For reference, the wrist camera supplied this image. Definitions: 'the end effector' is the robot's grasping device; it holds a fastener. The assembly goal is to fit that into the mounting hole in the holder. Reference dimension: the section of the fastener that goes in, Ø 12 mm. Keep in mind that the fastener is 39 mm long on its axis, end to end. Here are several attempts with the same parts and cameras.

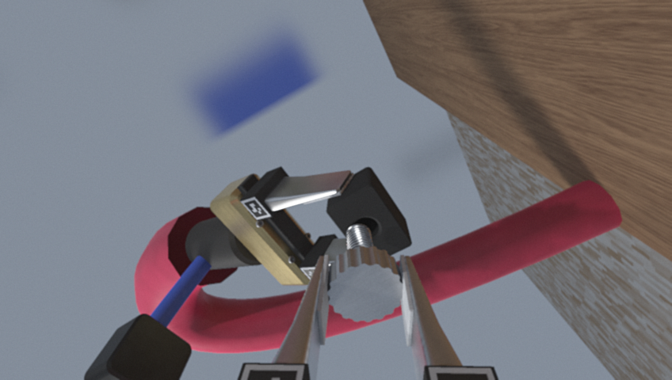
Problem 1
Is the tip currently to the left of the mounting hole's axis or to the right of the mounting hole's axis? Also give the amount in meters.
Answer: Left, 0.0038 m
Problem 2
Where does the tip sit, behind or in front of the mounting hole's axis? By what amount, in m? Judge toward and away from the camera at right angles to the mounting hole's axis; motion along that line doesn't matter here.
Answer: In front, 0.0036 m
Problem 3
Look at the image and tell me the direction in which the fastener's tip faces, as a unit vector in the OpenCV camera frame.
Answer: [-0.03, -0.44, 0.90]
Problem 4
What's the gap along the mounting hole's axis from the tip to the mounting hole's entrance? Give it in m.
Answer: 0.0085 m

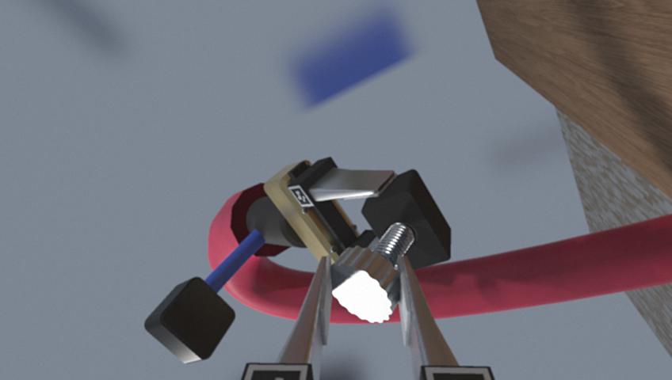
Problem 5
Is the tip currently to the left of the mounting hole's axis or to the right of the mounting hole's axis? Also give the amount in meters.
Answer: Right, 0.0002 m
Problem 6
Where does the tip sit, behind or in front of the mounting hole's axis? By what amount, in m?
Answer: In front, 0.0047 m
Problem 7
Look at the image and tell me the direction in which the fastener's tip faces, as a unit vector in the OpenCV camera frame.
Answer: [0.55, -0.49, 0.68]
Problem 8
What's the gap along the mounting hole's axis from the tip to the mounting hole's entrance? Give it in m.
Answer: 0.0035 m

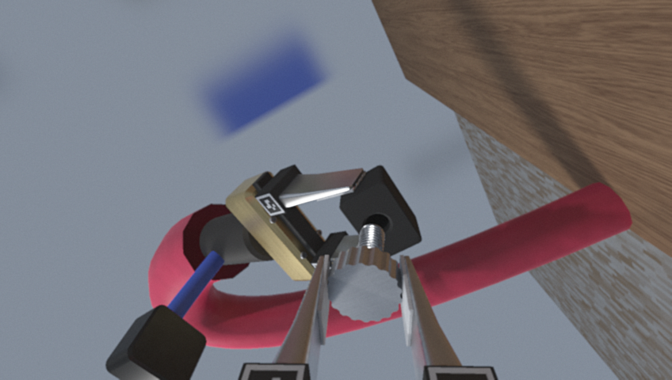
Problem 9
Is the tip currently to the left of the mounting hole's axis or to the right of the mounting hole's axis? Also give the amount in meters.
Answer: Left, 0.0028 m
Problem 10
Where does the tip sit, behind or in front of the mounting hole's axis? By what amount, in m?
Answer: In front, 0.0050 m
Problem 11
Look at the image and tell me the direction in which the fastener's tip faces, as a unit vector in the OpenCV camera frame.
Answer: [0.16, -0.44, 0.88]
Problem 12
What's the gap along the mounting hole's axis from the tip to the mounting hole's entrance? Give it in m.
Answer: 0.0144 m

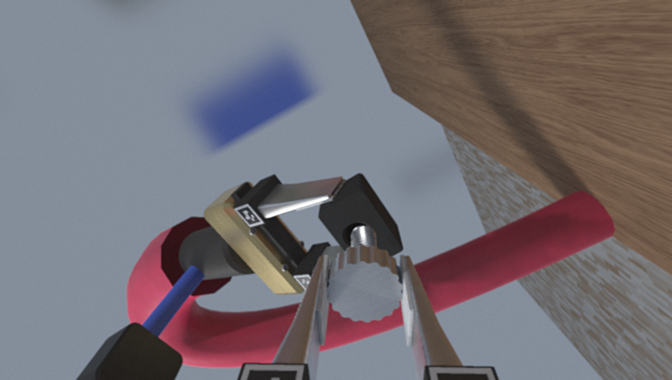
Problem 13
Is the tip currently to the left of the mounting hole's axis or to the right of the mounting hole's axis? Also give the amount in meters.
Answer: Right, 0.0028 m
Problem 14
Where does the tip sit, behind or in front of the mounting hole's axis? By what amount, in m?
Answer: In front, 0.0051 m
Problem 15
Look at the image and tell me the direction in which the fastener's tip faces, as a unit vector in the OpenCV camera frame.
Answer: [0.04, -0.41, 0.91]
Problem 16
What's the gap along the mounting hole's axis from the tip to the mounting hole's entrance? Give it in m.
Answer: 0.0088 m

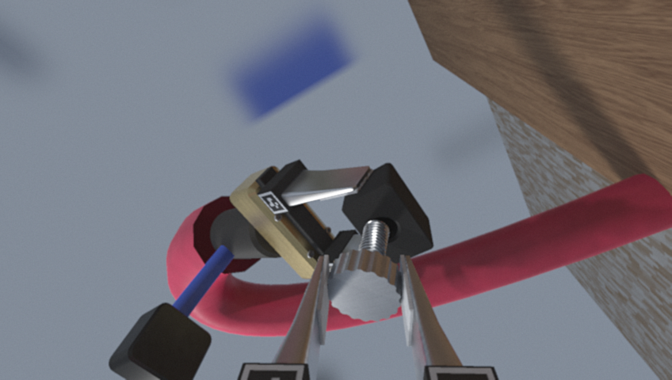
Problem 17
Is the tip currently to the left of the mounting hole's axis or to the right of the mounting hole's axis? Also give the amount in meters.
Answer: Left, 0.0033 m
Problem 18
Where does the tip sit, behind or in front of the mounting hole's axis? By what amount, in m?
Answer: In front, 0.0009 m
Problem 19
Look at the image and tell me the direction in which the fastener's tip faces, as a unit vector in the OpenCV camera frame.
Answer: [0.22, -0.54, 0.81]
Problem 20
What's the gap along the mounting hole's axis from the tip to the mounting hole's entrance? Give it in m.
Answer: 0.0008 m

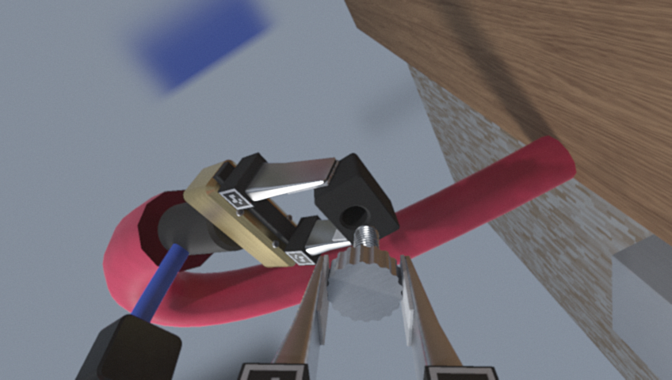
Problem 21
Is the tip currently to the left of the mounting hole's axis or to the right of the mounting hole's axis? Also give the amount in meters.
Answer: Right, 0.0038 m
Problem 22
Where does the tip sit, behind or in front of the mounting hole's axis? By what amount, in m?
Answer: Behind, 0.0024 m
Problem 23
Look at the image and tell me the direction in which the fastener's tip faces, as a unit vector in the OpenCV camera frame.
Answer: [0.08, -0.42, 0.90]
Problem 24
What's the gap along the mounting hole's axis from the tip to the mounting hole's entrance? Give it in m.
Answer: 0.0112 m

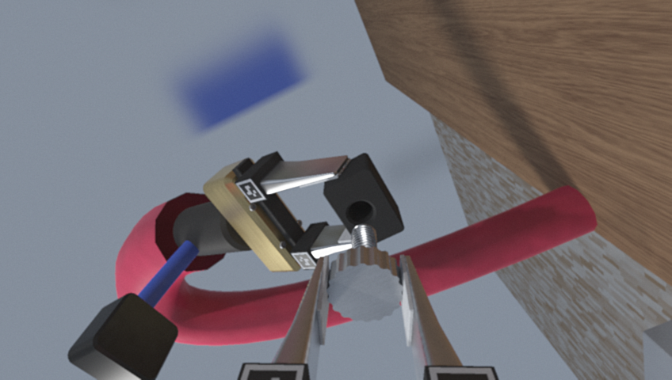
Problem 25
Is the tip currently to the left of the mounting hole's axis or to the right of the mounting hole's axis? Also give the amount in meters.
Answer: Right, 0.0005 m
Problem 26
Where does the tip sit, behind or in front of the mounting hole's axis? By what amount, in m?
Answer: Behind, 0.0020 m
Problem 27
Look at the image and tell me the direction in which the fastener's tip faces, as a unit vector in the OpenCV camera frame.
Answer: [0.04, -0.44, 0.90]
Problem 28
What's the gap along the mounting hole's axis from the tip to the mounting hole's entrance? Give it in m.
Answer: 0.0158 m

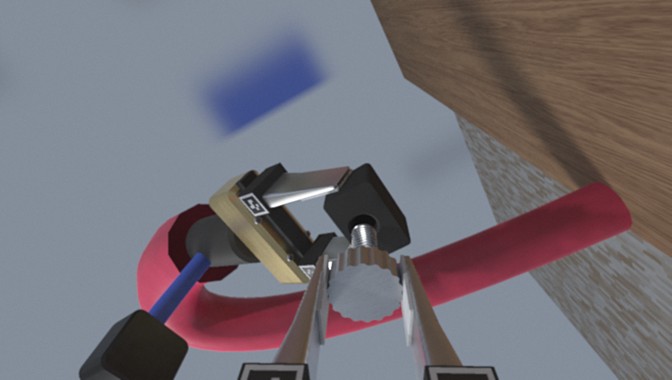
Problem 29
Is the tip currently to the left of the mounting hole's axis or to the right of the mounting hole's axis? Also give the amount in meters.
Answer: 0.0000 m
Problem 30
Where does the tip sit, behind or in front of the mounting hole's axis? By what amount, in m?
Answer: 0.0000 m
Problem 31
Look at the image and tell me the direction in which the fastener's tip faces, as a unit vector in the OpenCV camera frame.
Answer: [0.04, -0.44, 0.90]
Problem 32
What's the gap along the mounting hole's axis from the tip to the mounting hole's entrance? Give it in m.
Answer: 0.0059 m
